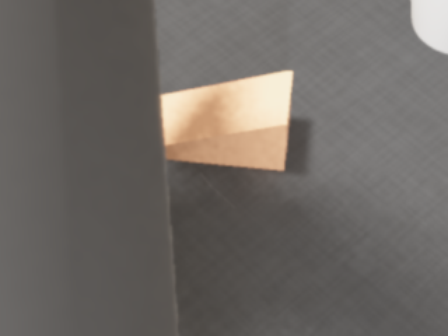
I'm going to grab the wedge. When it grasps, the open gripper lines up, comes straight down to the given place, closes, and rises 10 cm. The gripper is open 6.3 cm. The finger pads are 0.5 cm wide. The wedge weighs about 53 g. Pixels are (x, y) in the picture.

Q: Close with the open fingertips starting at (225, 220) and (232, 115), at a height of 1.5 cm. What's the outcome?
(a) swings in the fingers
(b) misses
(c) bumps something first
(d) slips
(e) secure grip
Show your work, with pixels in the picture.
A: Way in: a finger hits the wedge at (237, 98).
Answer: c
